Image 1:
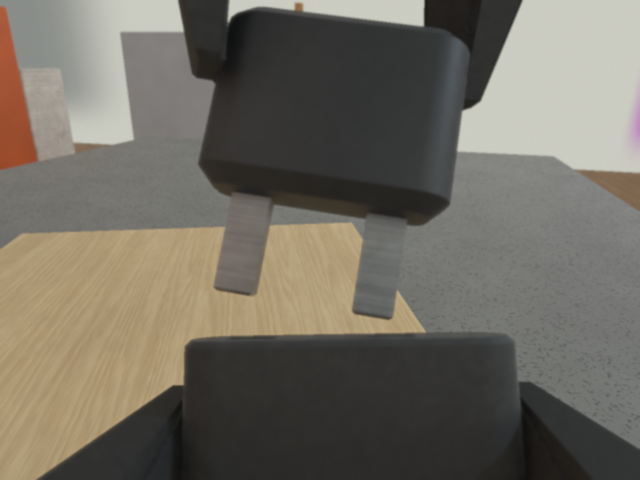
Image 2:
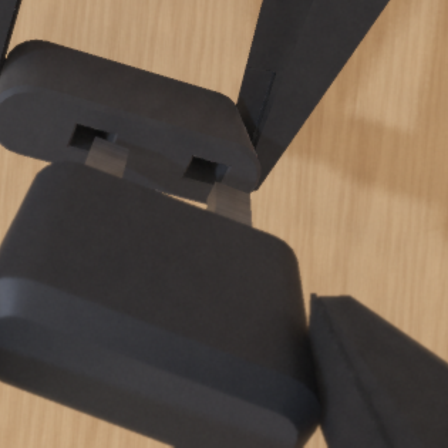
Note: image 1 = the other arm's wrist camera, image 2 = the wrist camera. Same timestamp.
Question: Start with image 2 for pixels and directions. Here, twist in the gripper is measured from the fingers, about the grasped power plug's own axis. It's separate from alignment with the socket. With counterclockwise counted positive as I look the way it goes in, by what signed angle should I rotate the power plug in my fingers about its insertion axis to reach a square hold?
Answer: 21°
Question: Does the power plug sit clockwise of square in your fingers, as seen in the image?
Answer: Yes
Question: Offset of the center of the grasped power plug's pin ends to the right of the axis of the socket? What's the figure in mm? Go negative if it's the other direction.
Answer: 3
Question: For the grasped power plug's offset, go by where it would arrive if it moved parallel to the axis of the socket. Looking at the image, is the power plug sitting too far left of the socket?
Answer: No
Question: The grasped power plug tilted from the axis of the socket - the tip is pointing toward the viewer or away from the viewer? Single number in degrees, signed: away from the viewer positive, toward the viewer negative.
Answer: 4
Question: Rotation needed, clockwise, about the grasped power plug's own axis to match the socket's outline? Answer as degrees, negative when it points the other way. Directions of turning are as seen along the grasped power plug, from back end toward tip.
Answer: 0
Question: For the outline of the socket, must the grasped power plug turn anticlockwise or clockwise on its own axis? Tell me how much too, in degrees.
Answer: 0°
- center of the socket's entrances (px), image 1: [320, 336]
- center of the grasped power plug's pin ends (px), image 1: [302, 305]
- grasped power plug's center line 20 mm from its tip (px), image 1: [323, 184]
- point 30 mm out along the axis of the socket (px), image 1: [316, 154]
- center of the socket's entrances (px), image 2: [150, 157]
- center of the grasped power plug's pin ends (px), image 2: [168, 173]
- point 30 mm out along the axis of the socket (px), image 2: [166, 274]
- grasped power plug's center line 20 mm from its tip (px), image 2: [158, 244]
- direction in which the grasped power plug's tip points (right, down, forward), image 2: [0.17, -0.43, 0.89]
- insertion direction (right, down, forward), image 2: [-0.02, -0.48, 0.88]
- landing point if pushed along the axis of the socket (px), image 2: [166, 157]
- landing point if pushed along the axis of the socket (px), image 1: [302, 337]
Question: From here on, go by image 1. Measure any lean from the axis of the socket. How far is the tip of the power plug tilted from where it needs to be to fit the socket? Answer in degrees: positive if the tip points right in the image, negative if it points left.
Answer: -11°
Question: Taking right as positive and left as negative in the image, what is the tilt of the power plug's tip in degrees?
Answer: -11°
